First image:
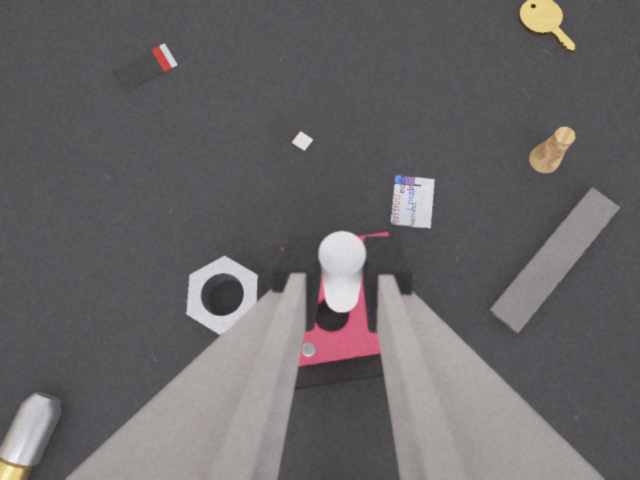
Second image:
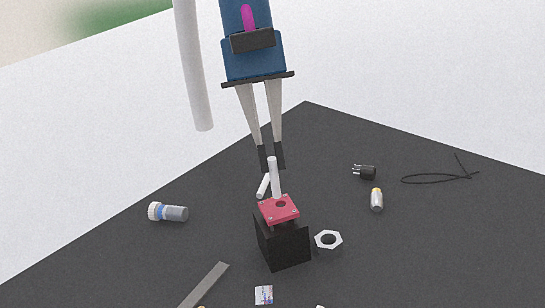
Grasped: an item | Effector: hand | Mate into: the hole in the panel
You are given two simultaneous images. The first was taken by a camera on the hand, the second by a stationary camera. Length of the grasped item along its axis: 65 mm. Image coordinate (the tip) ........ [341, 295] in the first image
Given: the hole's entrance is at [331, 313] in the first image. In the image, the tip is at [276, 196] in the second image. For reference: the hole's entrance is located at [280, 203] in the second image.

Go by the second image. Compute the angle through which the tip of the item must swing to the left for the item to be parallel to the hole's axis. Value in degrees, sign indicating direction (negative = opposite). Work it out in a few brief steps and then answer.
Tip at [276, 196]
50 mm back along its center line: [272, 167]
If it were straight, that would be at [272, 167]
The difference has a component of 0.1 px to the right
At about 0.74 px/mm, that's 0.1 / 0.74 = 0.1 mm
Its top leans asin(0.1 / 50) = 0° that way
Answer: 0

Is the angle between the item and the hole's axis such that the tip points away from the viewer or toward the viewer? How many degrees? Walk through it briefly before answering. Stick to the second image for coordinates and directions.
If it were straight, the item would be seen about 52° from end-on
It's seen about 52° from end-on
Its top leans 52 - 52 = 0°
Answer: 0°

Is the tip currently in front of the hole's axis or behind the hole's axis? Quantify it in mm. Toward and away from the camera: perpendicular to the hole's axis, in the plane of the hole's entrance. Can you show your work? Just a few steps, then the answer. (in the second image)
Tip at [276, 196], hole at [280, 203]
Gap along the axis ≈ 17.5 mm
Pushed straight in, it lands at [278, 205]
Its miss has a component of 2.0 px toward the viewer
Scale that way ≈ 0.44 px/mm
Offset = 2.0 / 0.44 = 4.5 mm
Answer: In front, 4.5 mm

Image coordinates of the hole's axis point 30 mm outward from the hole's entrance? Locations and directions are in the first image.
[330, 301]

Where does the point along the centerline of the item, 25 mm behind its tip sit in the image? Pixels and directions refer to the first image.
[341, 283]

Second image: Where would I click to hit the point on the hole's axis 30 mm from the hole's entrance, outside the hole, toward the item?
[278, 186]

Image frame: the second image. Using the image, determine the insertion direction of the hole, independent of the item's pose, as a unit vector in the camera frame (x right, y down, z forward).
[0.11, 0.83, 0.54]

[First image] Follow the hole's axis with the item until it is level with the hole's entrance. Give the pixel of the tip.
[341, 303]

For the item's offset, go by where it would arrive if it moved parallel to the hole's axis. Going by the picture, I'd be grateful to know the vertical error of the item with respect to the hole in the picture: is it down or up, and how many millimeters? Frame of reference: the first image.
Up, 4.2 mm

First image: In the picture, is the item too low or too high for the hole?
It's too high in the picture.
